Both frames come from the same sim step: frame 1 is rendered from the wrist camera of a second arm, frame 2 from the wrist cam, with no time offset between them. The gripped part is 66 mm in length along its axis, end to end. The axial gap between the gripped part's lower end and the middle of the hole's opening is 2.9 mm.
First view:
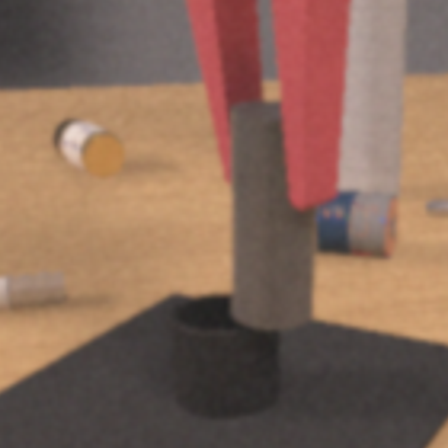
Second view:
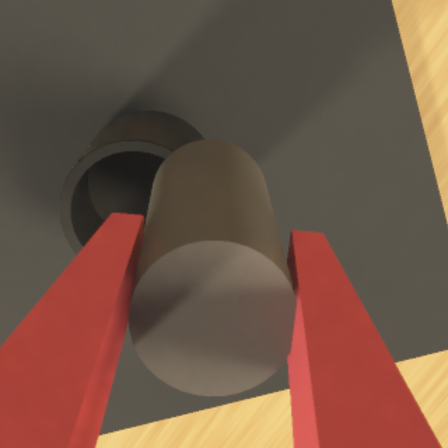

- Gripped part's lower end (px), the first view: (272, 312)
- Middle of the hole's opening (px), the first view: (223, 311)
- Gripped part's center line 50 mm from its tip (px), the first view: (275, 162)
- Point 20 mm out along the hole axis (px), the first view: (220, 255)
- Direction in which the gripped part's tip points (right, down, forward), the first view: [-0.05, 0.87, 0.49]
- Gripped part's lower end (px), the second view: (209, 195)
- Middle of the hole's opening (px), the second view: (135, 214)
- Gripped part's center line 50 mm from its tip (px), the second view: (212, 280)
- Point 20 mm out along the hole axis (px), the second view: (123, 245)
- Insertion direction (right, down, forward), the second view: [0.06, -0.28, 0.96]
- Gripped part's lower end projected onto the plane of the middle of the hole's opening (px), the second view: (209, 191)
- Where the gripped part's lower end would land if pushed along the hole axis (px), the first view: (273, 320)

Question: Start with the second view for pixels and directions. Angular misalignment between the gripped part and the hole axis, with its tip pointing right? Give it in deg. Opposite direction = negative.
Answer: -3

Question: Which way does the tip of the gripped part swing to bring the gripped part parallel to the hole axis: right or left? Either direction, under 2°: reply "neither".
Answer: Right

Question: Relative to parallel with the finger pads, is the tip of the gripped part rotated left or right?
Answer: Left

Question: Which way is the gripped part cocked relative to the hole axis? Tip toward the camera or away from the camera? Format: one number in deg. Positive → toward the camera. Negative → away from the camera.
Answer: -2

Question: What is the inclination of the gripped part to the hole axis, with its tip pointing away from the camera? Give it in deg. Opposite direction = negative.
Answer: 2

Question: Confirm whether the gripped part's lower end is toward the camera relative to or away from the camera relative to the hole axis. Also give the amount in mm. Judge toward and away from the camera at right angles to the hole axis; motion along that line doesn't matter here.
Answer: Toward, 10.6 mm

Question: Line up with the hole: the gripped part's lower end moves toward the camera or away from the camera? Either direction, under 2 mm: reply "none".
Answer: Away

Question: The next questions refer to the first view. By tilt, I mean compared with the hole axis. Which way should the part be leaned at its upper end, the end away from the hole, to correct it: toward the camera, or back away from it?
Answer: Back away from it

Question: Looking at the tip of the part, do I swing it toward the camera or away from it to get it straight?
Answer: Toward
